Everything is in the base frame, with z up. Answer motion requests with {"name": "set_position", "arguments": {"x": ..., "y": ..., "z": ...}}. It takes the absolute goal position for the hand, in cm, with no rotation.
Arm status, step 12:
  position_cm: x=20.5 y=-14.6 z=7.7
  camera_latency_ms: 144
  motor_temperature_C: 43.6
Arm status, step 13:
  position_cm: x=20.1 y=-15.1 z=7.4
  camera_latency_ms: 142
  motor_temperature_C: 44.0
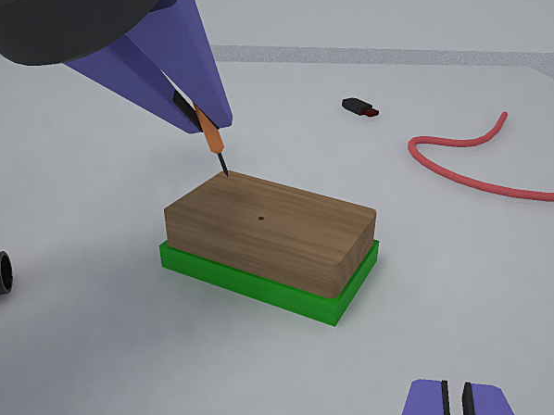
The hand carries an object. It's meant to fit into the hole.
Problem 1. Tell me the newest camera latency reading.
142 ms

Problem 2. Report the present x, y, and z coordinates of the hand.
x=20.1 y=-15.1 z=7.4

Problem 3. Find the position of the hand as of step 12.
x=20.5 y=-14.6 z=7.7

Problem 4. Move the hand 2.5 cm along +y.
{"name": "set_position", "arguments": {"x": 20.1, "y": -12.6, "z": 7.4}}

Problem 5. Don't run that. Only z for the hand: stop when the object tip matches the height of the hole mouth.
{"name": "set_position", "arguments": {"x": 20.1, "y": -15.1, "z": 5.9}}
